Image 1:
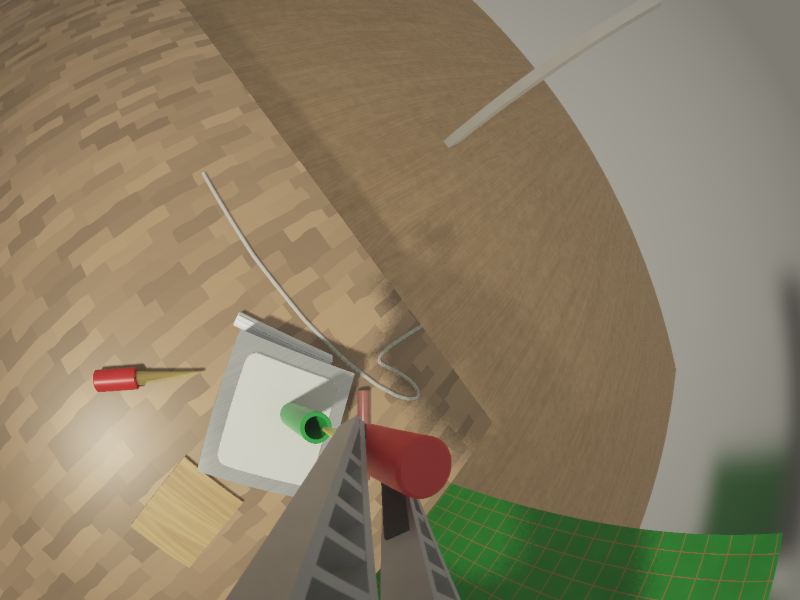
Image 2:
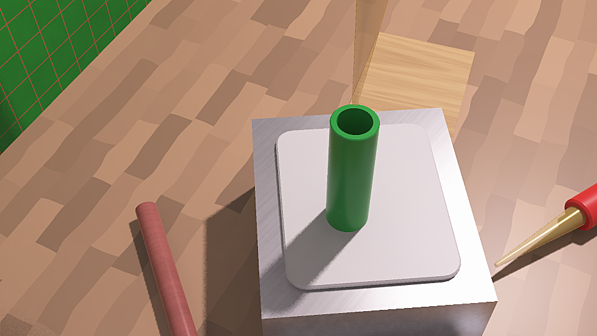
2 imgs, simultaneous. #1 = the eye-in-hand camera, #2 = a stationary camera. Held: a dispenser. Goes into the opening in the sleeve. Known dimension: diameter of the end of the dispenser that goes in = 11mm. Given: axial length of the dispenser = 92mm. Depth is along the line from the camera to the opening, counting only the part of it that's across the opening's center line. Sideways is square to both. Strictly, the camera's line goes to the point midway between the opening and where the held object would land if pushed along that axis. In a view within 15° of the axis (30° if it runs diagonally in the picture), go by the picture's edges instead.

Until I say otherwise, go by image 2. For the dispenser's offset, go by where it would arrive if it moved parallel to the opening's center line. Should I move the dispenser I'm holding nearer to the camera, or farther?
I should move it farther.
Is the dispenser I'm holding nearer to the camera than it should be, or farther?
It's nearer than it should be.
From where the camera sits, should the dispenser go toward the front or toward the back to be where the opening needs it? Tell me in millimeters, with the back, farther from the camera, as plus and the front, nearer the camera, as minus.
+1 mm
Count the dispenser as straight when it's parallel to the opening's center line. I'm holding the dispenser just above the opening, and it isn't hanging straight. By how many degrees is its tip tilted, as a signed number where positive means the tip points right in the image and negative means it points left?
-3°
